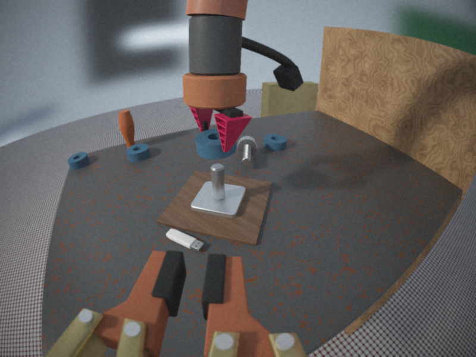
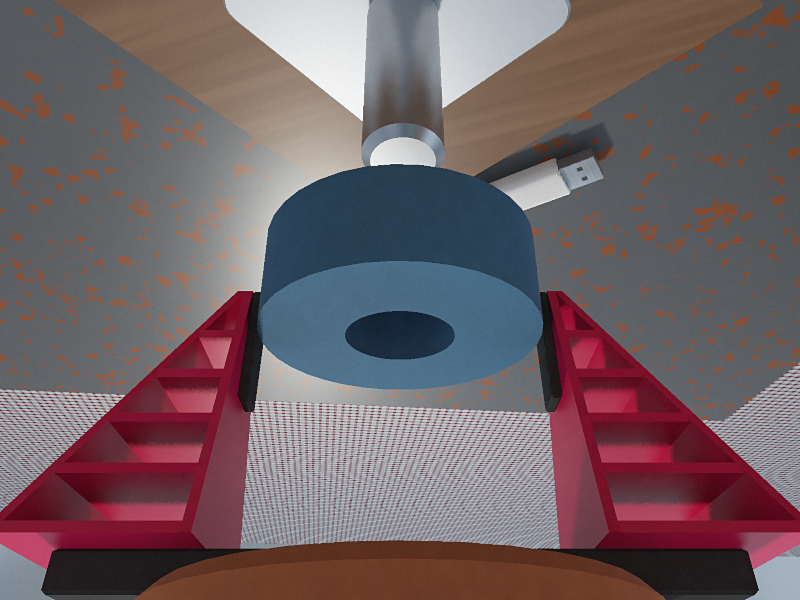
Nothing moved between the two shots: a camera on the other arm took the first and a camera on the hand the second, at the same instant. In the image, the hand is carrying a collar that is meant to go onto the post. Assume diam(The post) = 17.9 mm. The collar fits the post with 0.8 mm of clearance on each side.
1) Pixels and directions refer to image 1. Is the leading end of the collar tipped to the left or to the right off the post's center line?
Right
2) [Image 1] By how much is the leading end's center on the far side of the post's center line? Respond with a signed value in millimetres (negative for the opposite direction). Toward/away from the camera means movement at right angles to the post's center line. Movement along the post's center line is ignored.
0.9
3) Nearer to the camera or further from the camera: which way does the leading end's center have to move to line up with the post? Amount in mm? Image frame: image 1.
0.9 mm nearer
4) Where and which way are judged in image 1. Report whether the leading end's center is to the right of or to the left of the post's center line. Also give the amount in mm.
0.4 mm right
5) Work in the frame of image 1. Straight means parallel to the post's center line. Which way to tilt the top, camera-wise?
Away from the camera.
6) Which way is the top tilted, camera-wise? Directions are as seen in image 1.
Toward the camera.
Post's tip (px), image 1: (217, 166)
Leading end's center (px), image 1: (216, 149)
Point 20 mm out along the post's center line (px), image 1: (216, 152)
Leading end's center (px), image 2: (400, 250)
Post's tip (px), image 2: (403, 161)
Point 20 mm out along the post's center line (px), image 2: (403, 236)
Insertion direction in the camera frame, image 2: [0.00, -0.84, 0.54]
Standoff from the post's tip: 24.0 mm
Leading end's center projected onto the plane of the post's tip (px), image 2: (400, 159)
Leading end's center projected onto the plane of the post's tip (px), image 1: (217, 165)
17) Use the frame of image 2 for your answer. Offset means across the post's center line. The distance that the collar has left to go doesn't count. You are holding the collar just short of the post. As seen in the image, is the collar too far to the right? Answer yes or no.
No
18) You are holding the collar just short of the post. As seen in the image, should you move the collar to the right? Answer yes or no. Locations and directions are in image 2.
Yes
